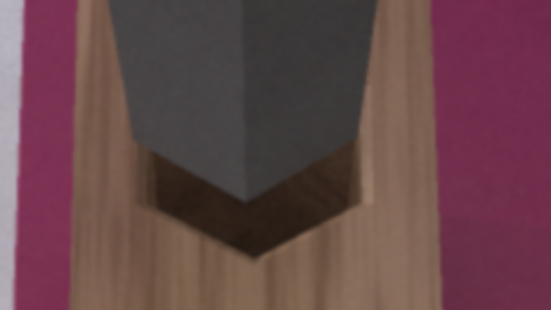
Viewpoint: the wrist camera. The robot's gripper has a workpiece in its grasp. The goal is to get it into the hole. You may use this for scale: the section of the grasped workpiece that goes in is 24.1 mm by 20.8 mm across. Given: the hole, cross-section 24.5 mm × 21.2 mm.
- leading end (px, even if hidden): (245, 80)
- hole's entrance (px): (254, 143)
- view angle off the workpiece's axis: 23°
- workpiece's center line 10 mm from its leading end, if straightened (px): (245, 13)
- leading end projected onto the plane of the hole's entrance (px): (245, 139)

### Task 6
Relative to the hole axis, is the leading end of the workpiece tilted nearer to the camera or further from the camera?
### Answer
further

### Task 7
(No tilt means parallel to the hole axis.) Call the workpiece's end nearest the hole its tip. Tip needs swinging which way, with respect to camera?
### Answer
Toward the camera.

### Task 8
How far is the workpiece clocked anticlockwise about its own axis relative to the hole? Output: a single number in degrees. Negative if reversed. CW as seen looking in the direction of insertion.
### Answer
0

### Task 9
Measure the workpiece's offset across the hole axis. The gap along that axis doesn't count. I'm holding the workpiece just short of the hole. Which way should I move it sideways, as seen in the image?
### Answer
Right.

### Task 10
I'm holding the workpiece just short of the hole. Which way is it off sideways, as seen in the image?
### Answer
Left.
